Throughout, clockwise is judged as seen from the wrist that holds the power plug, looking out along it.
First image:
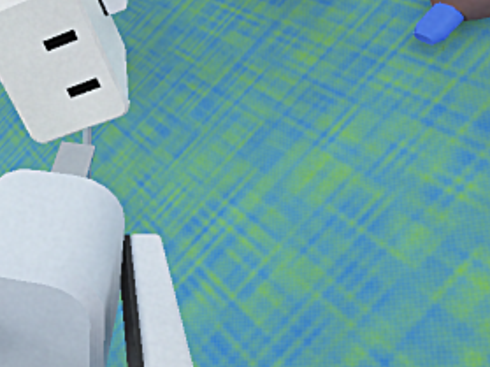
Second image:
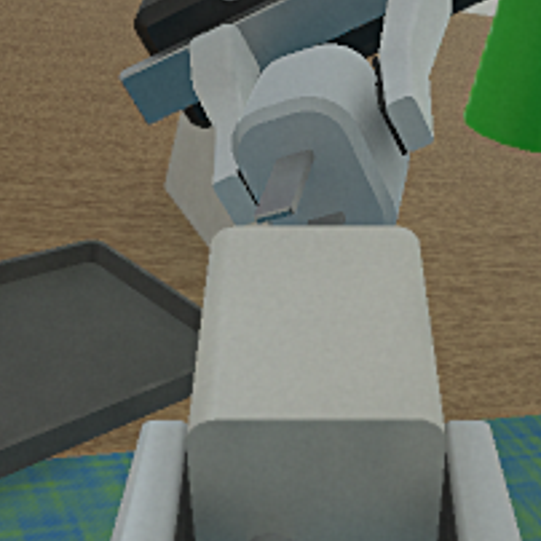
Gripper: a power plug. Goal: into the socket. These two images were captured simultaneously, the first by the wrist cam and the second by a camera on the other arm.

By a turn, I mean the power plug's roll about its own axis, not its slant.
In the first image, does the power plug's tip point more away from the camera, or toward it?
away

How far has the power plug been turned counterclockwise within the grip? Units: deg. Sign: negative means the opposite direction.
3
